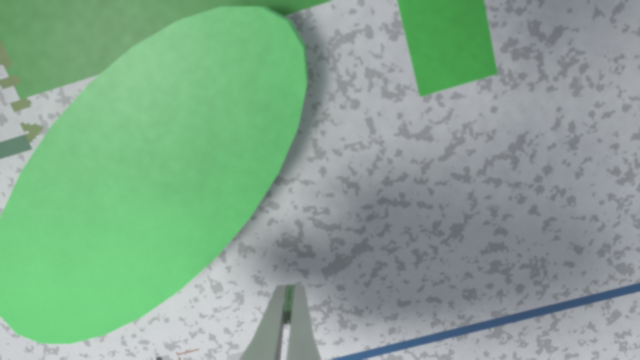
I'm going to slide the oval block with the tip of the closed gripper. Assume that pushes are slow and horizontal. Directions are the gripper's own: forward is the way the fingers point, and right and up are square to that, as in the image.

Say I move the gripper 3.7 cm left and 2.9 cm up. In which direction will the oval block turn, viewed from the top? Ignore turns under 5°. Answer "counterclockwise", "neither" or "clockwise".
neither
